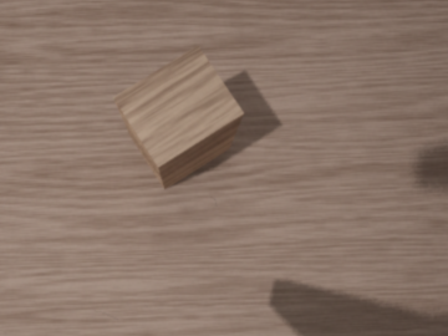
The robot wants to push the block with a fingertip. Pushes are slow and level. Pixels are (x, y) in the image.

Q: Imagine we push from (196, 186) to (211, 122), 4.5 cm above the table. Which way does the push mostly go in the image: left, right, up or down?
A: up

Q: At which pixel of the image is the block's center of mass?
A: (179, 126)

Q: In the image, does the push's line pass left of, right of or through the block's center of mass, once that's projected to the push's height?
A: Right of it

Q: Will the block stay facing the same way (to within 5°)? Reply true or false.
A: false
